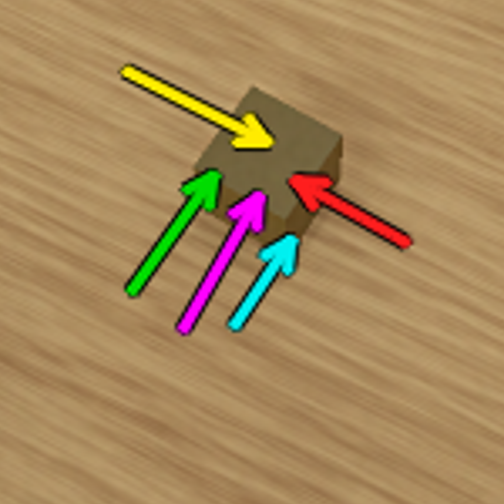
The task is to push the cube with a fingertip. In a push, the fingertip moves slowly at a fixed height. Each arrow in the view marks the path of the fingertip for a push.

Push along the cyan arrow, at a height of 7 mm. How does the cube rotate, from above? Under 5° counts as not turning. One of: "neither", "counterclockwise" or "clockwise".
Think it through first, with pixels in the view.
The push goes from [234, 325] to [291, 240].
In the view, it goes mostly up.
The center of mass is at [270, 173]. Projected to the push's height, it's at [271, 183].
The push's line passes right of the center of mass.
Pushing up, right of the center of mass, turns it counterclockwise.
Answer: counterclockwise
